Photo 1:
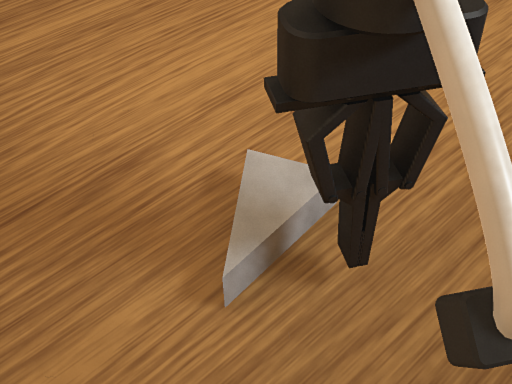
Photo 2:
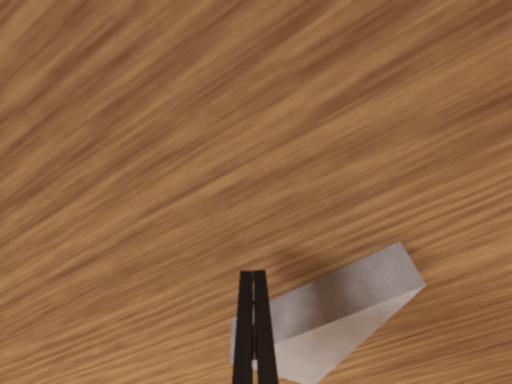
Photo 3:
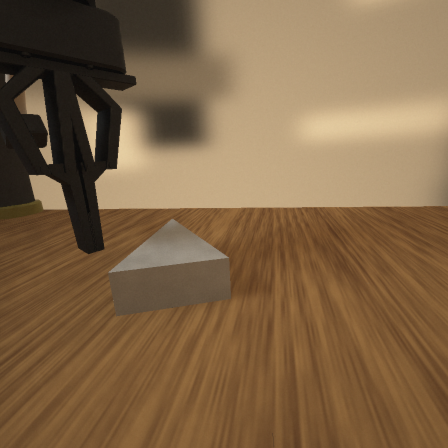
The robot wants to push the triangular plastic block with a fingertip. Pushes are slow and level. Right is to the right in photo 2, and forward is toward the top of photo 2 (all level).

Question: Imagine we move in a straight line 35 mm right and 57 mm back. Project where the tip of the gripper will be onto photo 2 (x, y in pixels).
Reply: (312, 342)

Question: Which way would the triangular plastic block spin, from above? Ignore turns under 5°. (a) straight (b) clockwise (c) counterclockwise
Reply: a

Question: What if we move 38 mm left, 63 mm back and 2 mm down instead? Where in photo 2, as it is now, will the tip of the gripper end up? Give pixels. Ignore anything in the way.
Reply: (191, 346)

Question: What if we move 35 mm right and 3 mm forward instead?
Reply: (327, 278)
